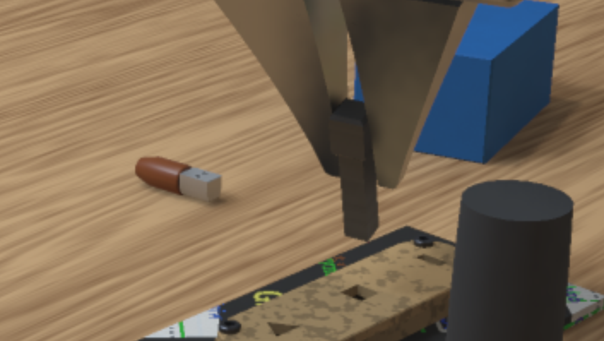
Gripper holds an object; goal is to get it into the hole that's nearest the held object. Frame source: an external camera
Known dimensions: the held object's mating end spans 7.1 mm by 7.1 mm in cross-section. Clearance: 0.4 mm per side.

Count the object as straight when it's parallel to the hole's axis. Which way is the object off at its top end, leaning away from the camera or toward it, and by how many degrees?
Toward the camera, 16.2°

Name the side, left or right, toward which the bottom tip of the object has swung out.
right

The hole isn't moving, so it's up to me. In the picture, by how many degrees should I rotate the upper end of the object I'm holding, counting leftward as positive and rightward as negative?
-5.5°

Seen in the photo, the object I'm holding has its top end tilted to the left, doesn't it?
Yes
